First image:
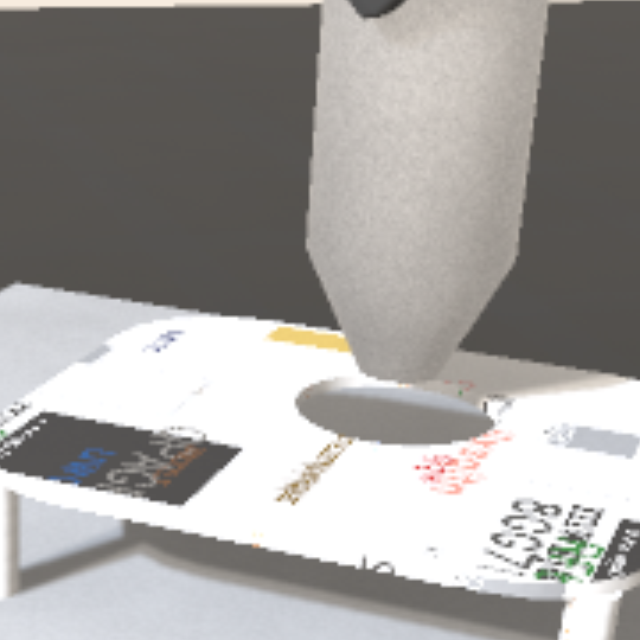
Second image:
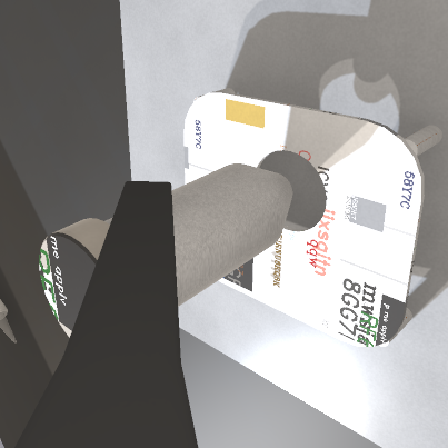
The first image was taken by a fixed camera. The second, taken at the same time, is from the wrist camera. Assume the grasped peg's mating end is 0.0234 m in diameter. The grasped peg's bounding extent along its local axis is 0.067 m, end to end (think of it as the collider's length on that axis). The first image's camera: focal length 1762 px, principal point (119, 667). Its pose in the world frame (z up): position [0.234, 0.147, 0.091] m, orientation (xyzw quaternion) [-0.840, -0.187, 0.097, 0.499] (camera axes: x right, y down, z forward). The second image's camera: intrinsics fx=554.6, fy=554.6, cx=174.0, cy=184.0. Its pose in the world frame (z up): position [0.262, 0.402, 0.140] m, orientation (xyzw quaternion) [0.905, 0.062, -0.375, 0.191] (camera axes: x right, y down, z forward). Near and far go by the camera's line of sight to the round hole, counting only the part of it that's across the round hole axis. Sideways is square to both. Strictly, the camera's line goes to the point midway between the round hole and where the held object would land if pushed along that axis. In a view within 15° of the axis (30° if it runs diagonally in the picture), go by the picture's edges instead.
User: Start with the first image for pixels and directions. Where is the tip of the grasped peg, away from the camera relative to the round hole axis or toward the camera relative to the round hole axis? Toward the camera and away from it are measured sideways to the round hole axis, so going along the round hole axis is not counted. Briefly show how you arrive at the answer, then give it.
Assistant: The first image: tip at (398, 369), round hole at (396, 408)
The second image: tip at (278, 189), round hole at (288, 191)
Let g be the gap along the axis, d the offset away from the first image's camera, and s the offset to the right in the first image
s ≈ -0.2 mm
In the first image it looks 4.5 mm out along the axis: 0.94 g + 0.34 d = 4.5
In the second image it looks -1.8 mm across the axis (down is positive): -0.91 d + 0.42 s = -1.8
Solving: g = 4.1 mm, d = 1.9 mm
Final answer: away
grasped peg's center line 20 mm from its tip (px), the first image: (415, 197)
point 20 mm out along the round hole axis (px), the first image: (414, 238)
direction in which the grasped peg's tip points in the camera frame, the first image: [-0.01, 0.87, 0.50]
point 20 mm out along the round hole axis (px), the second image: (243, 215)
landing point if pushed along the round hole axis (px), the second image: (286, 184)
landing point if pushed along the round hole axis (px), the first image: (395, 402)
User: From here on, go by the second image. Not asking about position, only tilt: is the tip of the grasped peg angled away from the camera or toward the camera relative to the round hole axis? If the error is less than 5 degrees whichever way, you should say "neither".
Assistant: neither
